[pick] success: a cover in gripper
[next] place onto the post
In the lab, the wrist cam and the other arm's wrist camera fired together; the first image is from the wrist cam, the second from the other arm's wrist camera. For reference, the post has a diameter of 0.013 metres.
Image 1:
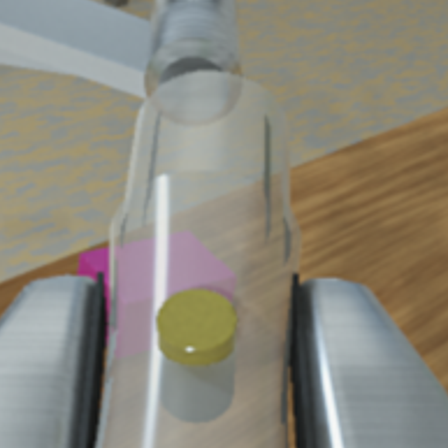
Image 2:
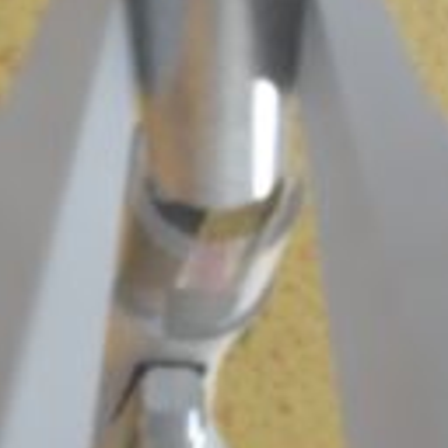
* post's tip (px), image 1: (193, 89)
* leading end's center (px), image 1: (212, 133)
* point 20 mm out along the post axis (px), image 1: (191, 169)
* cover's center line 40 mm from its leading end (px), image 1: (195, 401)
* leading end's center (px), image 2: (214, 176)
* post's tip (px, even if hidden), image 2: (217, 151)
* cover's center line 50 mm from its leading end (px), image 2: (155, 345)
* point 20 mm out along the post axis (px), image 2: (217, 233)
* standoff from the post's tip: 11.0 mm
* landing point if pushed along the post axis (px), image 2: (213, 127)
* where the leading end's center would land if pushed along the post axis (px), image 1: (211, 91)
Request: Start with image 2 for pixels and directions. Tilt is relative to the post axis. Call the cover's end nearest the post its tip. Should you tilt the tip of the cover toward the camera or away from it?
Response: toward
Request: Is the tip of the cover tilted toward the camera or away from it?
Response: away
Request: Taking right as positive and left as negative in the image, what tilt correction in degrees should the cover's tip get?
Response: -9°
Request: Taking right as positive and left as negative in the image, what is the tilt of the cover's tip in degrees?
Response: 9°
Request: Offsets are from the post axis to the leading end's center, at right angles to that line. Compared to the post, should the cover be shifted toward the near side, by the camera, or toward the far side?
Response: Toward the near side, 2.5 mm.
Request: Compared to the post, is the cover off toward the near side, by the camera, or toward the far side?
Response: Toward the far side, 2.5 mm.
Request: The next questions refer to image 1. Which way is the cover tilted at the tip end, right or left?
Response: Right
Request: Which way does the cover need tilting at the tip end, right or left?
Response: Left
